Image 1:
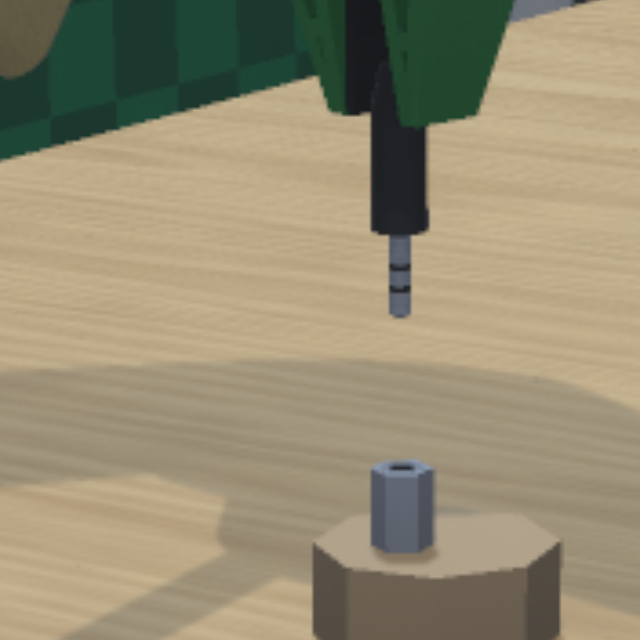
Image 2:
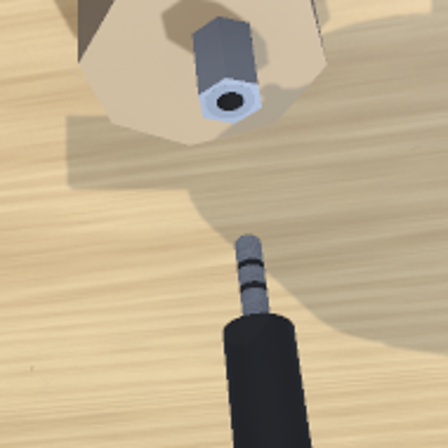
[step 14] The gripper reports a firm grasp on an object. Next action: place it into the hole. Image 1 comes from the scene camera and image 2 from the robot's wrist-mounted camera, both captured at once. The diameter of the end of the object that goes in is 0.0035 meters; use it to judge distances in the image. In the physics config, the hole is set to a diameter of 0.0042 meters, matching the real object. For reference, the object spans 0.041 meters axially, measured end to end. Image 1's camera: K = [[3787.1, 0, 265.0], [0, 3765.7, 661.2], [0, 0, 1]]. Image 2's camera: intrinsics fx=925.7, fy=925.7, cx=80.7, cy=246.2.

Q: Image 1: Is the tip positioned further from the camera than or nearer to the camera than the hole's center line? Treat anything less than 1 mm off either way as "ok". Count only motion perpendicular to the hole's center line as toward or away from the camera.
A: ok
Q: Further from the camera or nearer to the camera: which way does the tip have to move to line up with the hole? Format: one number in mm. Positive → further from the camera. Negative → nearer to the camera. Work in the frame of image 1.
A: 0.0
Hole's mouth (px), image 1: [401, 467]
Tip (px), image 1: [400, 316]
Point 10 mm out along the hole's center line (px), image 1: [401, 407]
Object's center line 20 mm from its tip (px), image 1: [399, 192]
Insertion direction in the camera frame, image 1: [0.02, 0.95, 0.32]
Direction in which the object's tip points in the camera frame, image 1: [0.02, 0.94, 0.33]
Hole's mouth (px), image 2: [230, 101]
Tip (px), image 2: [247, 239]
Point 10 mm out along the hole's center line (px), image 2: [236, 152]
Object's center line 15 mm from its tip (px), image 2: [259, 337]
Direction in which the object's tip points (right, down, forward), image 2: [0.00, -0.83, 0.56]
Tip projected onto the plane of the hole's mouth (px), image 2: [230, 101]
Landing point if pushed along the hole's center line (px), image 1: [401, 467]
